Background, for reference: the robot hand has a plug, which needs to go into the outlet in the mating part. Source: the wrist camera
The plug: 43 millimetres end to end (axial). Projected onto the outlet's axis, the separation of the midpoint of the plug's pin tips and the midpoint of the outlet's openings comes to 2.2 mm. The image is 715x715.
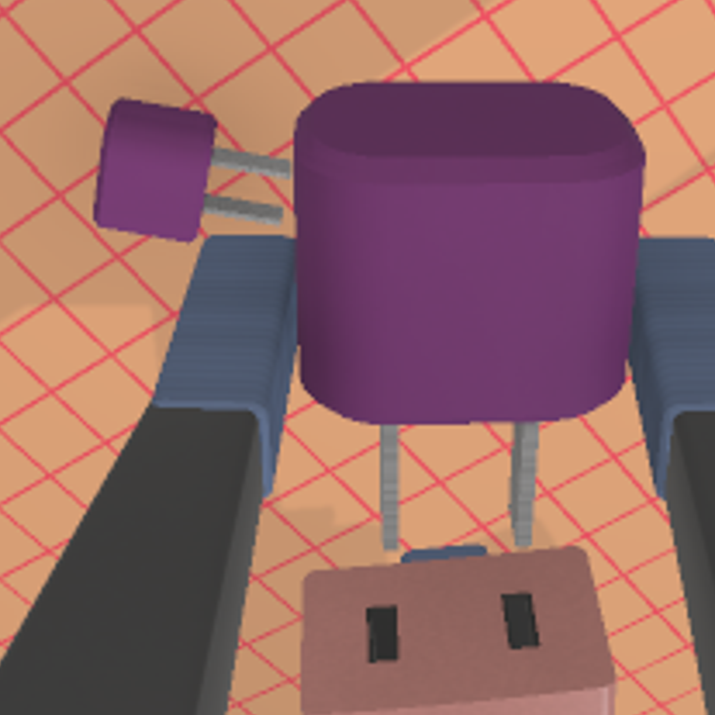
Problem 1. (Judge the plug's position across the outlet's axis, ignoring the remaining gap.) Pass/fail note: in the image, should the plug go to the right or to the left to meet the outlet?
To the left
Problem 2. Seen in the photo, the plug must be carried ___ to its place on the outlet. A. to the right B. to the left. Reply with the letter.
B
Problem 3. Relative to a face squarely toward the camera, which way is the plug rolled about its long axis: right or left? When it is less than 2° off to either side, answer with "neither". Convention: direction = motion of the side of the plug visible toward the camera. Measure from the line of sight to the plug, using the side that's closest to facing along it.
Right
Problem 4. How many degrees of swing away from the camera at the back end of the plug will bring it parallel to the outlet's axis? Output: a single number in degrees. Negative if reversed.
-1
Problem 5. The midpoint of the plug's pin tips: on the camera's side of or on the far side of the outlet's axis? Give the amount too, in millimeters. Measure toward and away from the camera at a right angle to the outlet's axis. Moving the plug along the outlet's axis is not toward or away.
11.3 mm to the far side
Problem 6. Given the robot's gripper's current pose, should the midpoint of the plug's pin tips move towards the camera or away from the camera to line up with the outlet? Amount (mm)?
11.3 mm towards
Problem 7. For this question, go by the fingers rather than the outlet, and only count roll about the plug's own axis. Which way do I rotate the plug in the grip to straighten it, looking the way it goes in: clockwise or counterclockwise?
clockwise
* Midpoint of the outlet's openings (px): [451, 627]
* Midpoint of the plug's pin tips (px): [454, 531]
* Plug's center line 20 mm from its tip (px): [460, 356]
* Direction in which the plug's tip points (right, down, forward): [-0.01, 0.93, 0.37]
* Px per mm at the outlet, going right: 10.9
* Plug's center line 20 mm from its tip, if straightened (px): [440, 360]
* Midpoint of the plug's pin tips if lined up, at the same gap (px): [450, 609]
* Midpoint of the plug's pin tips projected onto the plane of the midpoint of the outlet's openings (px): [456, 549]
